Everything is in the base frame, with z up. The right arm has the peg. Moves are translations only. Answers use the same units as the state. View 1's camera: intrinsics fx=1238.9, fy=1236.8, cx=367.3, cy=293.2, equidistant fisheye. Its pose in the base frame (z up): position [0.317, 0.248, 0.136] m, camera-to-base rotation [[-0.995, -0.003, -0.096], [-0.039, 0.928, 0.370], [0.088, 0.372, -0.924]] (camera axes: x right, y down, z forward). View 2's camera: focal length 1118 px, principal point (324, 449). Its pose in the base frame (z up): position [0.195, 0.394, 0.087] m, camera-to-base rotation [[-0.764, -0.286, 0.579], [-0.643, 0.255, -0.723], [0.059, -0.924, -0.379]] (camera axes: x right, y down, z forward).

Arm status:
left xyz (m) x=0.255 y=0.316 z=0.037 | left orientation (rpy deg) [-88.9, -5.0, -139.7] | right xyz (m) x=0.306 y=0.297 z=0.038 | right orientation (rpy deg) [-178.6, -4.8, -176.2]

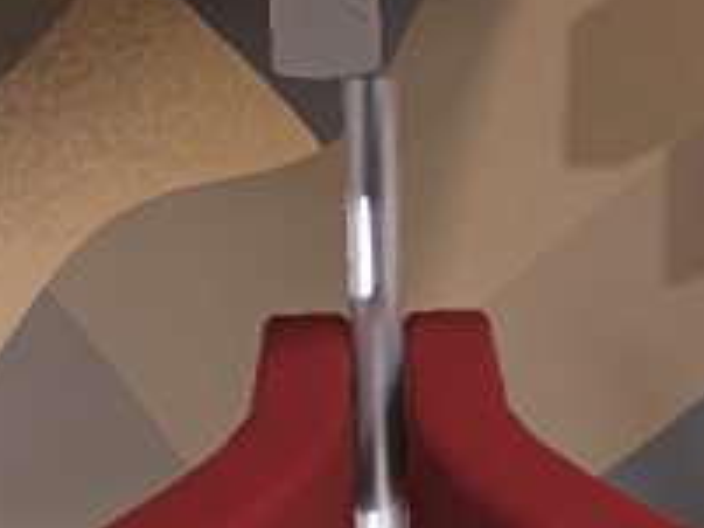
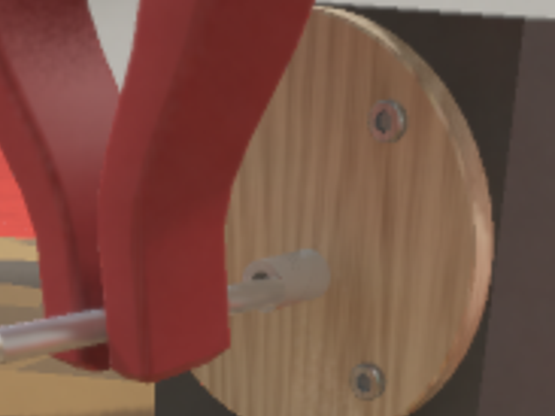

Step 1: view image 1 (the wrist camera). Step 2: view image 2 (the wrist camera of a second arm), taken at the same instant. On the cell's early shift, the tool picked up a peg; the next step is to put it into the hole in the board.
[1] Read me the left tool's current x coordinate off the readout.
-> 0.255 m
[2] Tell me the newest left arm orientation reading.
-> [-88.9, -5.0, -139.7]
